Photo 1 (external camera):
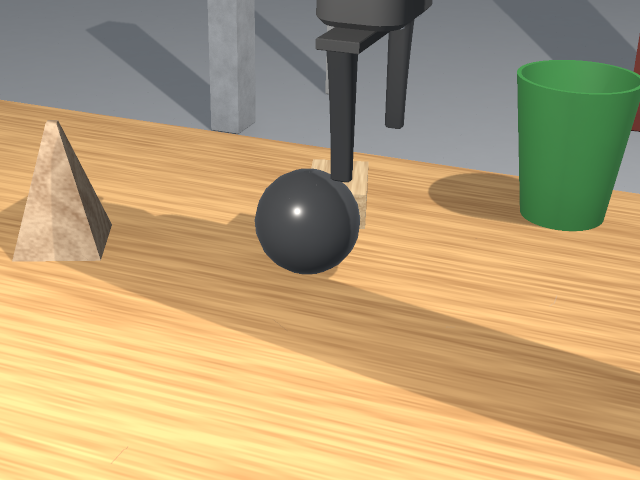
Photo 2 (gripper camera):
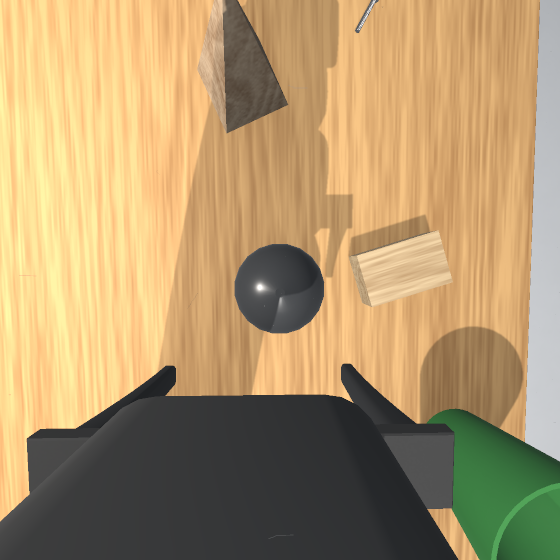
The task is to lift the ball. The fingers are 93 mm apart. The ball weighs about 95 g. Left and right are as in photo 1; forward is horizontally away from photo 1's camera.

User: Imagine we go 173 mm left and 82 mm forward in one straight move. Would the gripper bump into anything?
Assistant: No.
